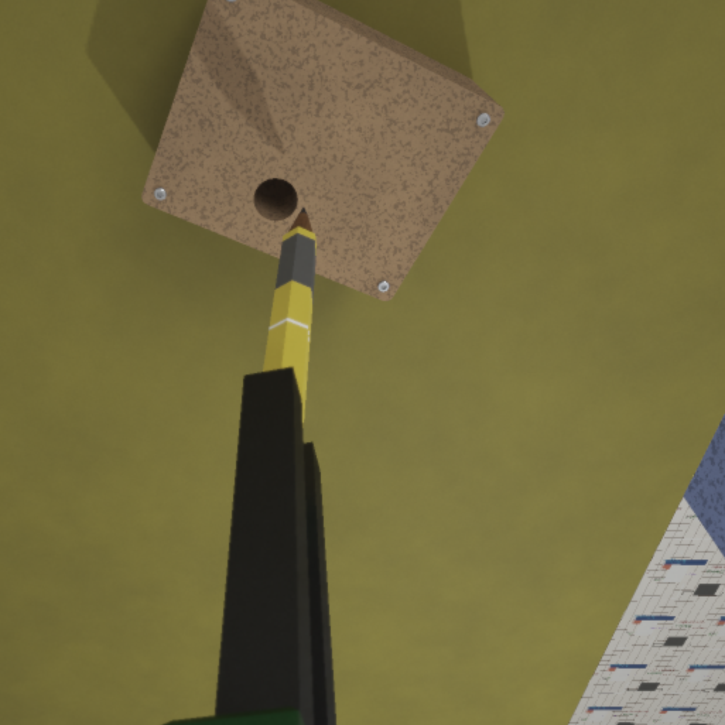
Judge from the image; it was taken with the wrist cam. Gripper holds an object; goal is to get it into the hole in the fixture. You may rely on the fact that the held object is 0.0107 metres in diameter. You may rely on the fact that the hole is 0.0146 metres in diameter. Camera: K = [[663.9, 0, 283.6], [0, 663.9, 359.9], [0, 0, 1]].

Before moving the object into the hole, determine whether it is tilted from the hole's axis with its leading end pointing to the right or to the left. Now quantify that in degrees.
5° right

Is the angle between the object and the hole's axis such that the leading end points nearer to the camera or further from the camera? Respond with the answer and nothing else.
Nearer

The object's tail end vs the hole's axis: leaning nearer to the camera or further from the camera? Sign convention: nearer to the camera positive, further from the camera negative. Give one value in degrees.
-7

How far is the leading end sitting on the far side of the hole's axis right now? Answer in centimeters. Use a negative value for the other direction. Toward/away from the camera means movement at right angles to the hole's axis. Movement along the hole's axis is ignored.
-0.20

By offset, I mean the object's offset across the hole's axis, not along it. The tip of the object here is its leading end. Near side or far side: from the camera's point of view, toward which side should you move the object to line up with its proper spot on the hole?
Far side

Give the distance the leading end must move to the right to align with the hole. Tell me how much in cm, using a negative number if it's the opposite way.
-0.89

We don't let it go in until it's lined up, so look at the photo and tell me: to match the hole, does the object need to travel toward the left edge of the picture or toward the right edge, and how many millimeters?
Toward the left edge, 8.9 mm
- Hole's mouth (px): [275, 199]
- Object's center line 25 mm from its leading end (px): [298, 252]
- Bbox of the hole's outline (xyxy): [253, 178, 297, 220]
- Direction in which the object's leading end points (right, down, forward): [0.08, -0.66, 0.75]
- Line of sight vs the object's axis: 29°
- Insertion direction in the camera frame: [0.00, -0.56, 0.83]
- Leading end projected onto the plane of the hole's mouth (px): [302, 193]
